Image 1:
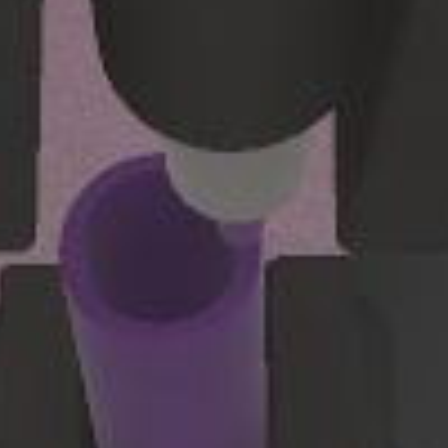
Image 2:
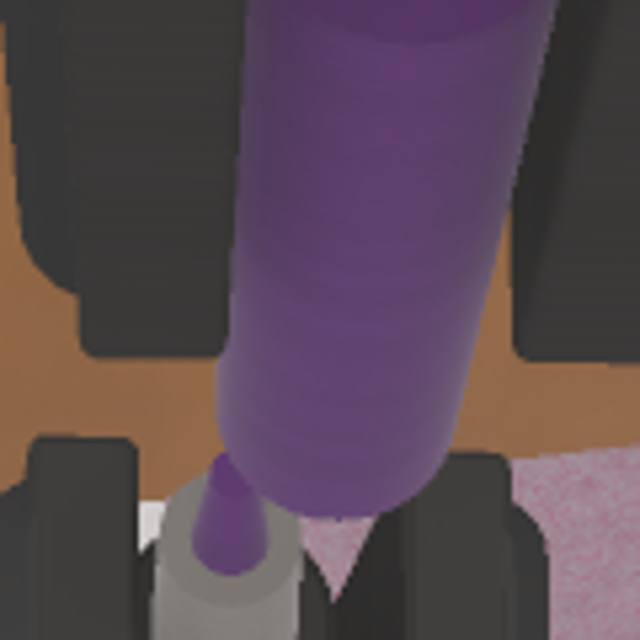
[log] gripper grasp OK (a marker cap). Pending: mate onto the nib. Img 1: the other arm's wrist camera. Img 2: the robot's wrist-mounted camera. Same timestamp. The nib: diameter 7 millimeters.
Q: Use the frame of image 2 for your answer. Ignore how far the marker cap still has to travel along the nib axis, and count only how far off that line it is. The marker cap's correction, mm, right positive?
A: -3.9 mm
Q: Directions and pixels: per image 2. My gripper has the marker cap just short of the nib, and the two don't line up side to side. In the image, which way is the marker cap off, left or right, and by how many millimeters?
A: Right, 3.9 mm
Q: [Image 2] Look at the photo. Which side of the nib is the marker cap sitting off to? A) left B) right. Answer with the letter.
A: B
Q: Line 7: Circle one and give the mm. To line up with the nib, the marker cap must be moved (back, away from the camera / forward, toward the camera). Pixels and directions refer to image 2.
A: Forward, toward the camera, 1.5 mm
